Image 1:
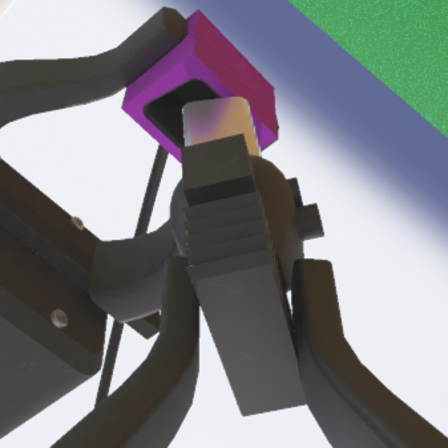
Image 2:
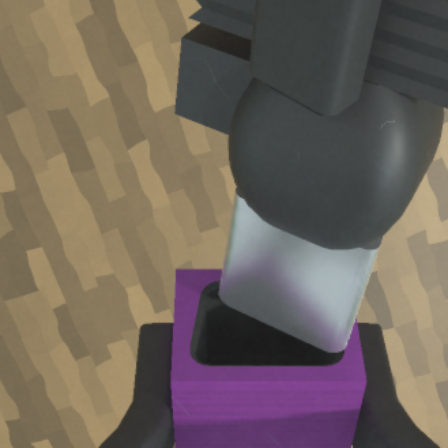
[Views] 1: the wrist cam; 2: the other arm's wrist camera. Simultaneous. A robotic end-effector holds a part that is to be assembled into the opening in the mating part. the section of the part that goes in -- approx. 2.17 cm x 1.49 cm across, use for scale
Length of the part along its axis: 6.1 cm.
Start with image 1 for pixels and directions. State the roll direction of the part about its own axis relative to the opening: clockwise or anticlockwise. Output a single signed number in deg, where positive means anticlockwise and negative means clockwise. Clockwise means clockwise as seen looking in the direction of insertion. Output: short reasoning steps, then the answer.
Across its tip, its midline runs from x=193, y=139 to x=252, y=125
Matched to the opening, that would run from x=200, y=149 to x=246, y=114
So it's rolled about 28° clockwise
Answer: -28

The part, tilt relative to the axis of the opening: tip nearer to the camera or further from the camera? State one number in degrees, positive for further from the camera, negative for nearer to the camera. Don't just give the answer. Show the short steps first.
If it were straight, the part would be seen about 34° from end-on
It's seen about 37° from end-on
Its back end leans 37 - 34 = 3° further from the camera, so its tip points nearer to the camera
Answer: -3

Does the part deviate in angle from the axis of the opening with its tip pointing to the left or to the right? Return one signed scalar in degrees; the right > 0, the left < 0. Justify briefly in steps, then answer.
Tip at x=222, y=132
50 mm back along its center line: x=247, y=297
If it were straight, that would be at x=215, y=289
The difference has a component of 33.6 px to the right
At about 5.61 px/mm, that's 33.6 / 5.61 = 6.0 mm
Its back end leans asin(6.0 / 50) = 7° that way, so its tip points to the left
Answer: -7

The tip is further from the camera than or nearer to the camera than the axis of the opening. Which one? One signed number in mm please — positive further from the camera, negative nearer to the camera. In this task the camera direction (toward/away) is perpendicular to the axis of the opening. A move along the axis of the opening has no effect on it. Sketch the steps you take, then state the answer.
Image 1: tip at x=222, y=132, opening at x=199, y=123
Image 2: tip at x=293, y=300, opening at x=265, y=321
Let g be the gap along the axis, d the offset away from image 1's camera, and s the offset to the right in image 1
s ≈ 5.6 mm
In image 1 it looks 1.6 mm out along the axis: 0.55 g + 0.83 d - 0.02 s = 1.6
In image 2 it looks 3.7 mm out along the axis: 0.62 g - 0.49 d + 0.61 s = 3.7
Solving: g = 1.4 mm, d = 1.2 mm
Answer: 1.2
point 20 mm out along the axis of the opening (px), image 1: x=194, y=175
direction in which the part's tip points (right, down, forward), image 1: [-0.04, -0.59, 0.81]
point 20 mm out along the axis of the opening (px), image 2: x=271, y=234
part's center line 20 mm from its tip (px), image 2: x=317, y=206
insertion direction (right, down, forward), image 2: [0.00, 0.72, 0.69]
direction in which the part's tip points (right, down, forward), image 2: [-0.11, 0.76, 0.64]
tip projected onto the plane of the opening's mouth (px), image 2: x=293, y=305
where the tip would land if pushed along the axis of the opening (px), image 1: x=222, y=128
